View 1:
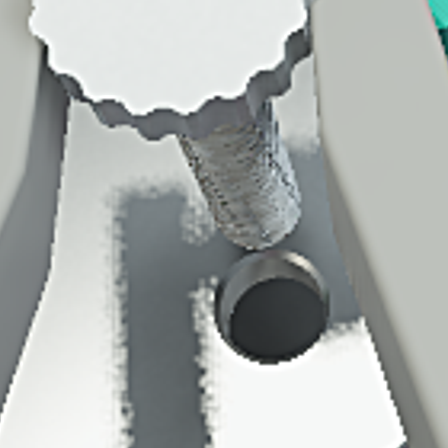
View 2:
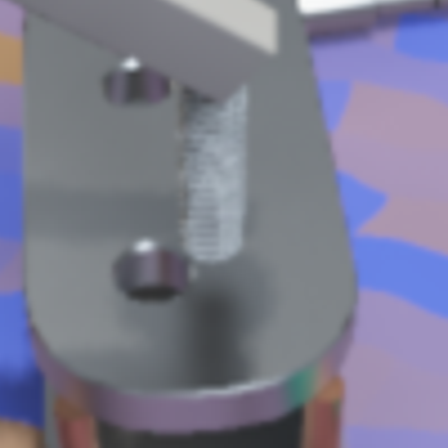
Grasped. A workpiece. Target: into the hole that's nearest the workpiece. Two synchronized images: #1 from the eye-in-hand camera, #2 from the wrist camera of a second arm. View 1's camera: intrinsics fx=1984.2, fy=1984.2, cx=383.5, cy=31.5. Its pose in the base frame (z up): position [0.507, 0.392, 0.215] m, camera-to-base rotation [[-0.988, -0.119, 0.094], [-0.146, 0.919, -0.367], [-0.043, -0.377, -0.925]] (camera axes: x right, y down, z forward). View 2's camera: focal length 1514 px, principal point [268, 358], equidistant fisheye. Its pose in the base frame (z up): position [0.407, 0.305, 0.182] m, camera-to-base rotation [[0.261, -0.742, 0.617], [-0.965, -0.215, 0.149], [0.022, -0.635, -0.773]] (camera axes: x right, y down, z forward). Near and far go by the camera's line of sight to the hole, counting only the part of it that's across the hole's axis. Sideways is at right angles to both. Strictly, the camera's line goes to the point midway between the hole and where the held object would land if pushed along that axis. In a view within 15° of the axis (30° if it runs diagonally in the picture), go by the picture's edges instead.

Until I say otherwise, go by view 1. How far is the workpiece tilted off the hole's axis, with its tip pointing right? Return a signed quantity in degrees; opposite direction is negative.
1
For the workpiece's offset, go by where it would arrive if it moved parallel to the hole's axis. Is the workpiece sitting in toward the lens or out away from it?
out
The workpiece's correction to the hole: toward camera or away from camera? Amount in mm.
Toward camera, 7.3 mm.
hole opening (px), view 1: [271, 306]
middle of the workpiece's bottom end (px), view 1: [257, 207]
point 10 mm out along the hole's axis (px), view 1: [260, 277]
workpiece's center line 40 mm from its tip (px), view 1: [193, 40]
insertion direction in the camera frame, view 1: [0.04, 0.38, 0.93]
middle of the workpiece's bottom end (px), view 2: [211, 240]
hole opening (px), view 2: [152, 272]
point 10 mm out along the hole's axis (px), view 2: [149, 217]
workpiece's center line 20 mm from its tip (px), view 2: [211, 118]
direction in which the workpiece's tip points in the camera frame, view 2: [-0.02, 0.64, 0.76]
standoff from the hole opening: 6.1 mm
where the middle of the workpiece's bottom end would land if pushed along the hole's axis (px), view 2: [211, 273]
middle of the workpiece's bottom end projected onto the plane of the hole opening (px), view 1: [264, 226]
